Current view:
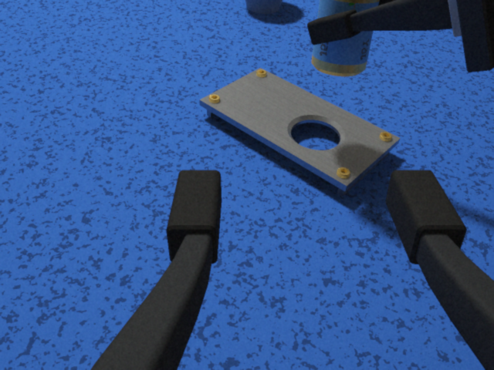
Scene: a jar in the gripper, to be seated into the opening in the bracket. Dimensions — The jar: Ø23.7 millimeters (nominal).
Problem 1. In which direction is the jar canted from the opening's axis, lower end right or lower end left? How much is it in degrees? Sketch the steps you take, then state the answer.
Lower end at [337, 69]
20 mm back along its center line: [345, 22]
If it were straight, that would be at [347, 25]
The difference has a component of 2.4 px left
At about 2.44 px/mm, that's 2.4 / 2.44 = 1.0 mm
Its upper end leans asin(1.0 / 20) = 3° that way, so its lower end points right
Final answer: right, 3 degrees
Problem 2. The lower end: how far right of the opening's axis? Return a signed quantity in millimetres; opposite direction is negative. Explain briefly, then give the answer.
Lower end at [337, 69], opening at [316, 131]
Gap along the axis ≈ 36.9 mm
Pushed straight in, it lands at [323, 135]
Its miss has a component of 7.5 px right
Scale that way ≈ 2.04 px/mm
Offset = 7.5 / 2.04 = 3.7 mm
Final answer: 3.7
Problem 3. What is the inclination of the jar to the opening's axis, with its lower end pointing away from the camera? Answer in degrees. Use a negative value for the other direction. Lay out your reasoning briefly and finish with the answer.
If it were straight, the jar would be seen about 62° from end-on
It's seen about 73° from end-on
Its upper end leans 73 - 62 = 11° away from the camera, so its lower end points toward the camera
Final answer: -11
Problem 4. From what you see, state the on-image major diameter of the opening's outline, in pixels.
50 px
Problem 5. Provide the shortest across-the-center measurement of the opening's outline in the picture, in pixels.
30 px
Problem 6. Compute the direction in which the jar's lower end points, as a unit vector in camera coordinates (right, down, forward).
[-0.06, 0.85, 0.53]
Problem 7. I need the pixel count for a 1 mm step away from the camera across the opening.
1.2
